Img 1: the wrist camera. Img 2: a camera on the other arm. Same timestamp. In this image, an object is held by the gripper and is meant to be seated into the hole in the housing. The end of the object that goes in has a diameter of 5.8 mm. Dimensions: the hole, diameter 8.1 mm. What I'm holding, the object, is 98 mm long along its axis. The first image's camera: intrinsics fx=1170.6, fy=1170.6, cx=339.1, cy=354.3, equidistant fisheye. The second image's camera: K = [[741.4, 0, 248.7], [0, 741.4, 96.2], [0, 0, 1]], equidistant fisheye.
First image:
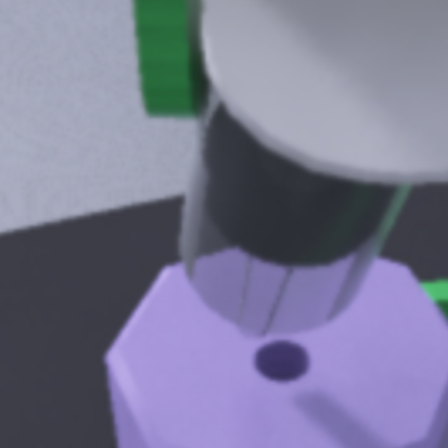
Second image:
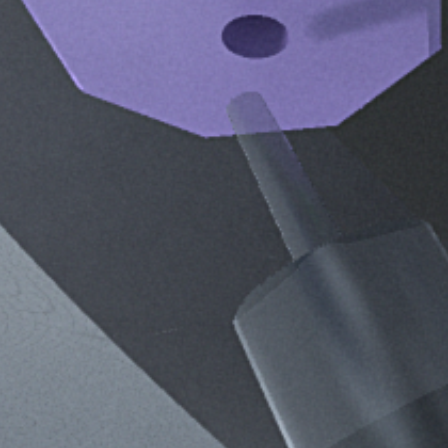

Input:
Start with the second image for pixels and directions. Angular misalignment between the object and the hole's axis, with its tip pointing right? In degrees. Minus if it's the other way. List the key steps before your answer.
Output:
Tip at (244, 104)
30 mm back along its center line: (359, 327)
If it were straight, that would be at (233, 354)
The difference has a component of 125.3 px right
At about 10.12 px/mm, that's 125.3 / 10.12 = 12.4 mm
Its back end leans asin(12.4 / 30) = 24° that way, so its tip points left
So: -24
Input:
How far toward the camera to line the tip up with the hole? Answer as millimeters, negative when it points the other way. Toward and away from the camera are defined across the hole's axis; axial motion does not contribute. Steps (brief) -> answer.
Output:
The second image: tip at (244, 104), hole at (255, 37)
The first image: tip at (253, 323), hole at (282, 360)
Let g be the gap along the axis, d the offset away from the second image's camera, and s the offset to the right in the second image
s ≈ -1.0 mm
In the second image it looks 8.0 mm out along the axis: 0.76 g + 0.64 d = 8.0
In the first image it looks -4.1 mm across the axis (right is positive): -0.98 d + 0.2 s = -4.1
Solving: g = 7.2 mm, d = 4.0 mm
So: 4.0
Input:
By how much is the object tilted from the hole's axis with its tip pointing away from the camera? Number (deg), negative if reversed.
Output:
3
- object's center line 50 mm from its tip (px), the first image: (308, 135)
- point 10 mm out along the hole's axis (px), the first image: (283, 309)
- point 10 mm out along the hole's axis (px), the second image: (252, 106)
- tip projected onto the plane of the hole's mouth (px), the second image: (246, 57)
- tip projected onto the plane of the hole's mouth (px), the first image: (253, 359)
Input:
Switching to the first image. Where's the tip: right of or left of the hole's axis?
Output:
left
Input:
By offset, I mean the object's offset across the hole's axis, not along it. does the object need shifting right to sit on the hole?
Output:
yes
